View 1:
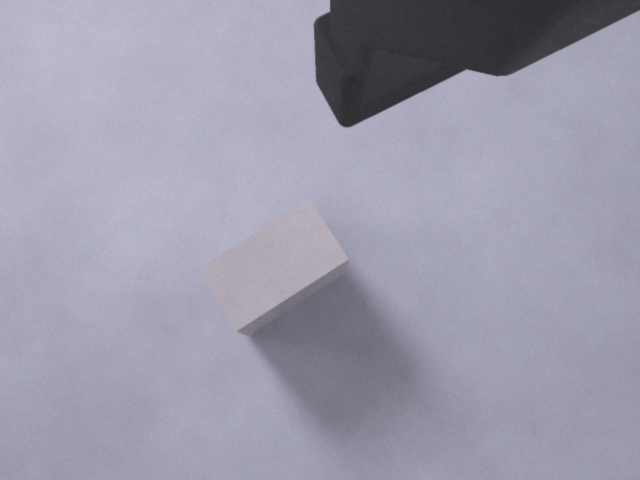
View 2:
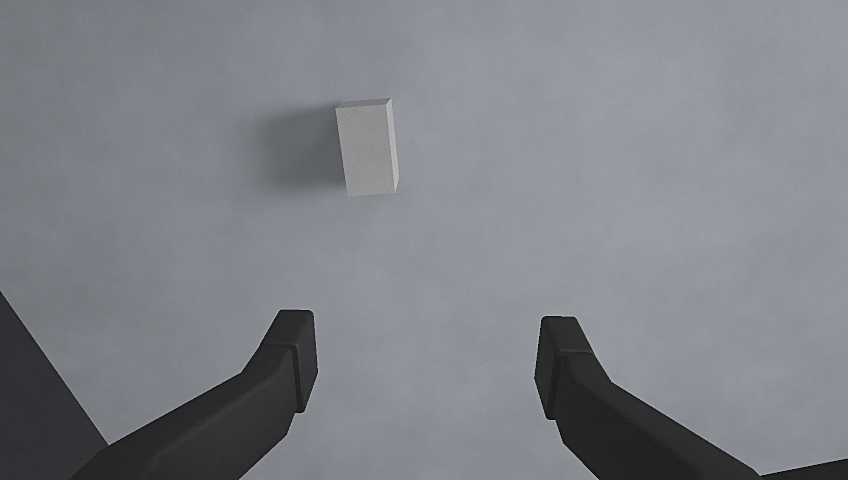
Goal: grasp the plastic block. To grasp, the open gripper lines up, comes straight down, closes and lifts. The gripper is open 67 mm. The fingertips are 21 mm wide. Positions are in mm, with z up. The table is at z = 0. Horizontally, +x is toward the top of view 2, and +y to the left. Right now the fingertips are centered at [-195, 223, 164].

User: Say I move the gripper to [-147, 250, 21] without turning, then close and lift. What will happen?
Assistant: It's held firmly, and lifts cleanly.

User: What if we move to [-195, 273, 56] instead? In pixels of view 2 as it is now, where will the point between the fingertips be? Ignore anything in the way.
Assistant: [331, 223]

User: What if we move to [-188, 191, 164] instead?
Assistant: [536, 327]
